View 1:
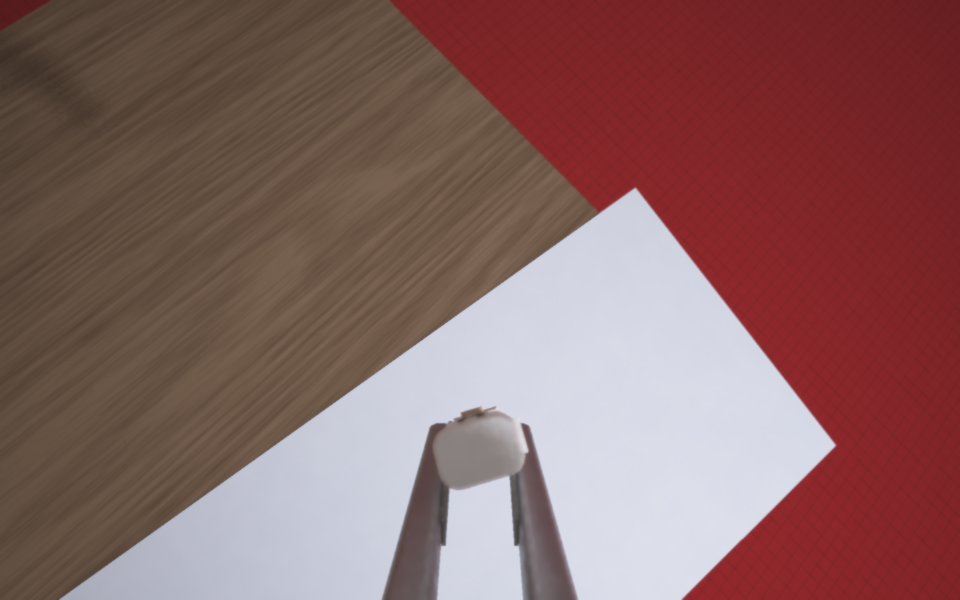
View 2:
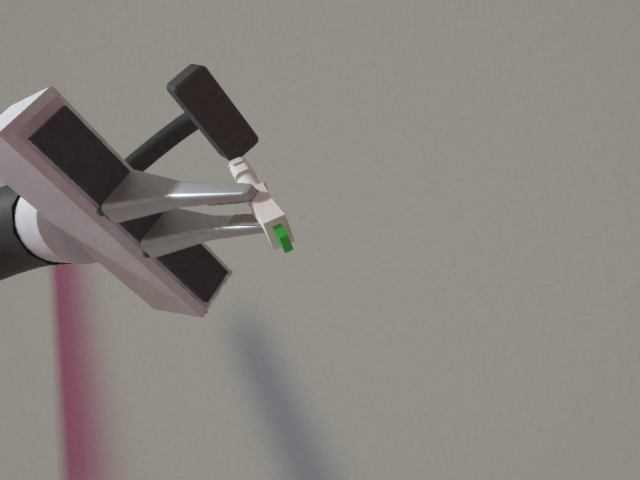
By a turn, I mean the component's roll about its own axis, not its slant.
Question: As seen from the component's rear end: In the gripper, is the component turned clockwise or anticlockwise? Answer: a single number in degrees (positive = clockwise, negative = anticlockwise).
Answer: -16

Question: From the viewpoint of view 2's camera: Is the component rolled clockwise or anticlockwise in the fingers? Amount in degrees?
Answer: clockwise, 16 degrees
